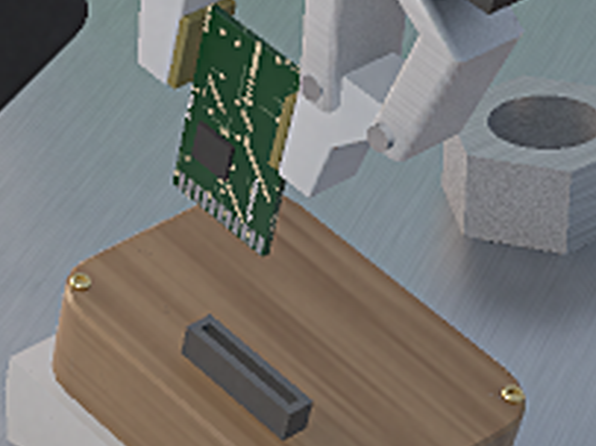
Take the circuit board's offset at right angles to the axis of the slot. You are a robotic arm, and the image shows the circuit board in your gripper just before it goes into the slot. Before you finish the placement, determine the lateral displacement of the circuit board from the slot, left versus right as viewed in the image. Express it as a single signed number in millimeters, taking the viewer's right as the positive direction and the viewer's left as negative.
-10.9 mm
